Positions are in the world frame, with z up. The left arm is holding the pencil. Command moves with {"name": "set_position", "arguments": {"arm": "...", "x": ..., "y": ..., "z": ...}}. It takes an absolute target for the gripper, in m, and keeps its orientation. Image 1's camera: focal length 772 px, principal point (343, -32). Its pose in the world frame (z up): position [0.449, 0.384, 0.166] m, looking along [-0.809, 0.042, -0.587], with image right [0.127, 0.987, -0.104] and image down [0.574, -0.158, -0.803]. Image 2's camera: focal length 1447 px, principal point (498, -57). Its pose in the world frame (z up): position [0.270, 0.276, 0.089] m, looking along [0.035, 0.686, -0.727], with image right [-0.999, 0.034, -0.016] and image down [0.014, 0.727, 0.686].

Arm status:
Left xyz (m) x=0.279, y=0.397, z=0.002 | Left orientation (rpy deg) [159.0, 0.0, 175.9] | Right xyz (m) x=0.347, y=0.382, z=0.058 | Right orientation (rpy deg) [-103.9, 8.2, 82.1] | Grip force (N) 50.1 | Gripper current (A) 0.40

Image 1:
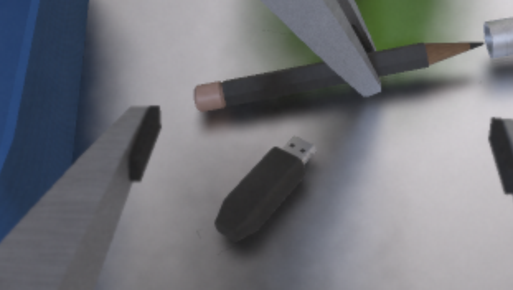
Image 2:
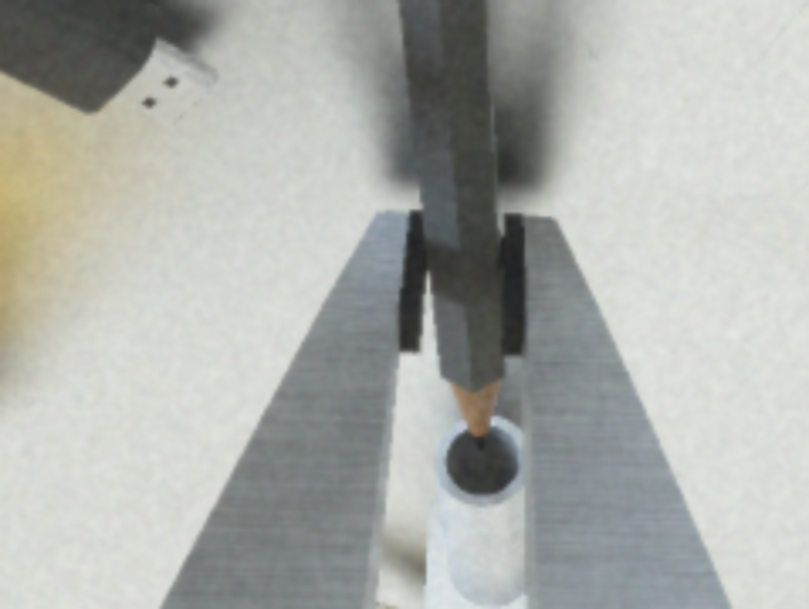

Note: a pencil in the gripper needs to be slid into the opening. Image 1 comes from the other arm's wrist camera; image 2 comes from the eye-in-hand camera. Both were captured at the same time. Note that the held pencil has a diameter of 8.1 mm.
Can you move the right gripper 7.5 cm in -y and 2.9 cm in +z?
{"name": "set_position", "arguments": {"arm": "right", "x": 0.347, "y": 0.307, "z": 0.087}}
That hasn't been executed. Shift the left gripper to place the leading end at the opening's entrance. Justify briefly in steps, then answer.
Now at x=0.279, y=0.397, z=0.002
Move by x=0.000, y=0.001, z=0.001
x: 0.279 + 0.000 = 0.279
y: 0.397 + 0.001 = 0.398
z: 0.002 + 0.001 = 0.003
Final answer: {"name": "set_position", "arguments": {"arm": "left", "x": 0.279, "y": 0.398, "z": 0.003}}
